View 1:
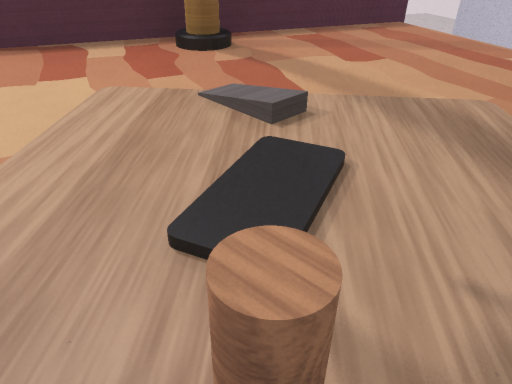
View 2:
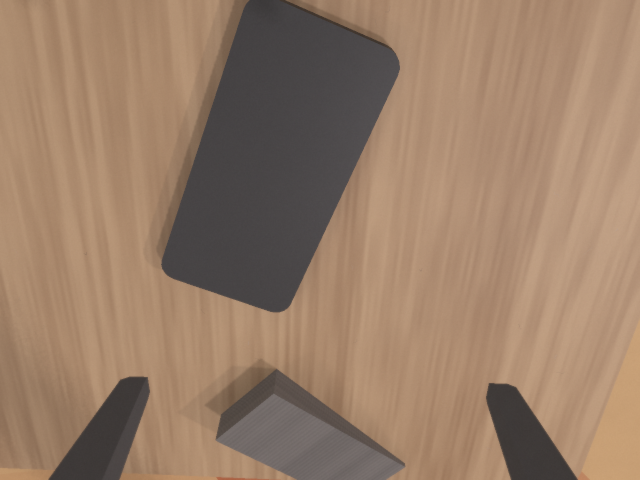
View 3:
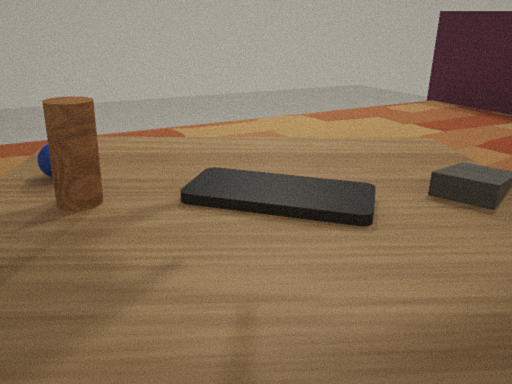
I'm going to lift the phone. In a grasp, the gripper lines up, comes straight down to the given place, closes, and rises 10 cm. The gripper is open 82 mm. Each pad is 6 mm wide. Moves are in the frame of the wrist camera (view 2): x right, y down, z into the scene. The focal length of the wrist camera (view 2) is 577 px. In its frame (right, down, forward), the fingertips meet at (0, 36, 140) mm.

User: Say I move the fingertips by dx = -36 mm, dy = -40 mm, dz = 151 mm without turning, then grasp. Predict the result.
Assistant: It's held firmly, and lifts cleanly.

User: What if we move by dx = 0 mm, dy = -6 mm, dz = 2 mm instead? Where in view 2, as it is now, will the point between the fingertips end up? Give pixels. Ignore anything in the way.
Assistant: (318, 359)

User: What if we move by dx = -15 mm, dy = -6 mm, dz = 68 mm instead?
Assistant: (276, 323)
